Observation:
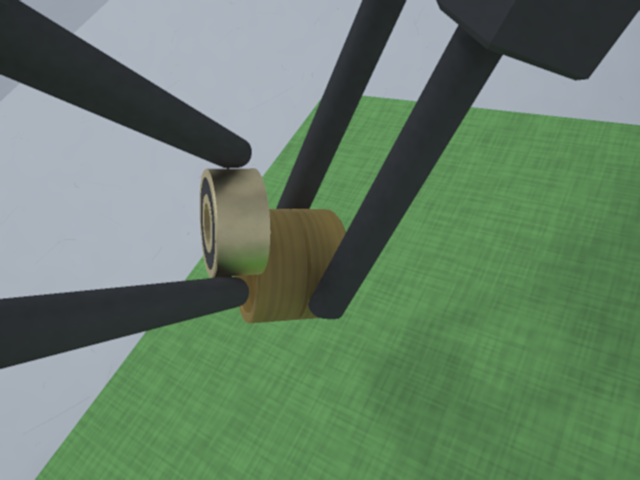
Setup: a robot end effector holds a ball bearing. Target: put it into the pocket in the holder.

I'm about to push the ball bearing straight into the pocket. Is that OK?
Not yet. Tilt the ball bearing's rear end 3° toward the top of the picture, pivoting on its leading end. Shift the ball bearing 10.8 mm toward the bottom of the picture and 15.8 mm further from the camera. Then push it straight in.
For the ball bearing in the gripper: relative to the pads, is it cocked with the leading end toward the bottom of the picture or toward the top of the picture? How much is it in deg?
5° up
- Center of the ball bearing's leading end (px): [255, 221]
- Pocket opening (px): [244, 265]
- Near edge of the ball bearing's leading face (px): [269, 218]
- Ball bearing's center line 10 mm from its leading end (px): [211, 223]
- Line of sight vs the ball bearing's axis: 76°
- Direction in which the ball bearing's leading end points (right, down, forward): [0.93, -0.06, 0.36]
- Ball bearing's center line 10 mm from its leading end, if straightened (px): [211, 221]
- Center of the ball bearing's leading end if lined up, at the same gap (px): [242, 266]
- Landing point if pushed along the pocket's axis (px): [258, 221]
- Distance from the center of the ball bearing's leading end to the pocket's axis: 19.2 mm
